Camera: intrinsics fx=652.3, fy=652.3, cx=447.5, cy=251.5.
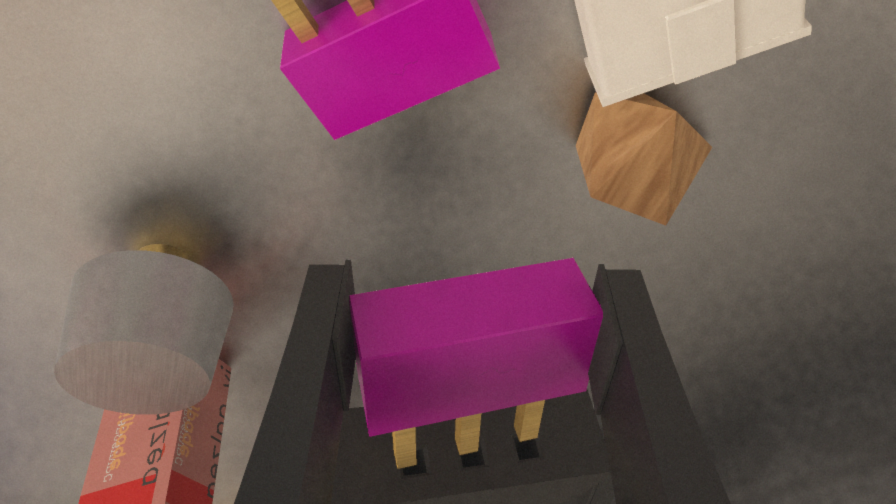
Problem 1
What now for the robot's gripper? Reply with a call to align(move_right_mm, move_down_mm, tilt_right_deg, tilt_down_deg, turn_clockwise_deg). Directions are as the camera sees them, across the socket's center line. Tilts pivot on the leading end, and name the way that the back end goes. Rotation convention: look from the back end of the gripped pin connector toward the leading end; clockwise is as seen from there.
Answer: align(2.6, -0.2, 12, 11, 1)
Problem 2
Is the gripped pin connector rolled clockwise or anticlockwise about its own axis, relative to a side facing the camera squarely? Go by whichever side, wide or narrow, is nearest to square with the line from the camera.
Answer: anticlockwise
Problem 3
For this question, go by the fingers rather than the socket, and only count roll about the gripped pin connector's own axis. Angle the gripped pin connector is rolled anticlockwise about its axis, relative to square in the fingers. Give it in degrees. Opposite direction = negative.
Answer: 15
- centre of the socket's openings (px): (472, 453)
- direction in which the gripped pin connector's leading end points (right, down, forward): [-0.02, 0.73, 0.68]
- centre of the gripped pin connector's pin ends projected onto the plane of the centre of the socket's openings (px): (459, 453)
